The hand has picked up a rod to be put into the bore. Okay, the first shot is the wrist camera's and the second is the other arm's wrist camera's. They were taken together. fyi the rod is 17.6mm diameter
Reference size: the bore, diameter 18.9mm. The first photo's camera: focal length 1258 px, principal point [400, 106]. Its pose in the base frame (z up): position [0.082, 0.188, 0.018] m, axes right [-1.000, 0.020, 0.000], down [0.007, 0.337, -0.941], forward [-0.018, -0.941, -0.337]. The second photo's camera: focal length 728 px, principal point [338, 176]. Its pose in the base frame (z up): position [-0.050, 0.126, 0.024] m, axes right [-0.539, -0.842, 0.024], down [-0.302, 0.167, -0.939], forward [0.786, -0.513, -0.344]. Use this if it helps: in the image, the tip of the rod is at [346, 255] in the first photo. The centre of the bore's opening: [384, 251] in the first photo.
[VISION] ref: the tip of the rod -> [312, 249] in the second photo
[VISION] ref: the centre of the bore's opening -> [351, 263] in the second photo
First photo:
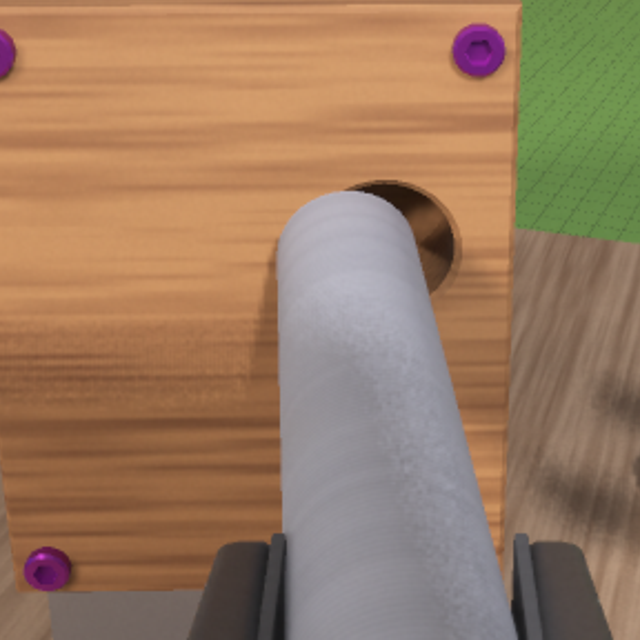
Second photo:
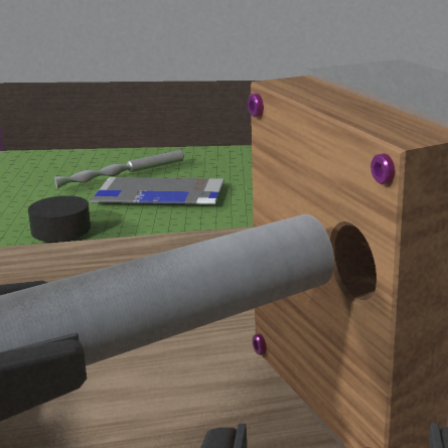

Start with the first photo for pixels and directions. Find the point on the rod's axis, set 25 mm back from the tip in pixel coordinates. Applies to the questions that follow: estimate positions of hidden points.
[361, 358]
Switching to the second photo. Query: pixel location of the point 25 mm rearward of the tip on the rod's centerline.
[220, 277]
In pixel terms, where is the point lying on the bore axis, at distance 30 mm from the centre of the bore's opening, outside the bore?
[239, 294]
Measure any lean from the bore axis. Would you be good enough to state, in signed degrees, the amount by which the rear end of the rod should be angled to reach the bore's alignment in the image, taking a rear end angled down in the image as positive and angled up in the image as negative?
-2.3°
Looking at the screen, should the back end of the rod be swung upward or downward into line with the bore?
upward
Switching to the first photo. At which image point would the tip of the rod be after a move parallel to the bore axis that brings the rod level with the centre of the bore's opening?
[348, 226]
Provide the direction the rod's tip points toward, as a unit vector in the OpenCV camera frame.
[-0.10, -0.33, 0.94]
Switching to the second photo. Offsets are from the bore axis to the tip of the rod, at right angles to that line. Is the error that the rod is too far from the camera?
Yes
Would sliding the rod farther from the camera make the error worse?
Yes
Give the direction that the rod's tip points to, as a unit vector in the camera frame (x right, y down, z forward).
[0.80, -0.19, 0.58]
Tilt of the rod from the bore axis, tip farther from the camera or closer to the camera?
farther
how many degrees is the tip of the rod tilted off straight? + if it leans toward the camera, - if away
-4.1°
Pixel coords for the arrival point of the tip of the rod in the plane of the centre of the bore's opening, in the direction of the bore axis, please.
[341, 242]
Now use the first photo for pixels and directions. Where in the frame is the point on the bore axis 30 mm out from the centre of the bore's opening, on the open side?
[387, 371]
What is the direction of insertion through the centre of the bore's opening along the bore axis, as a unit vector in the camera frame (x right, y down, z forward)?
[-0.02, -0.34, 0.94]
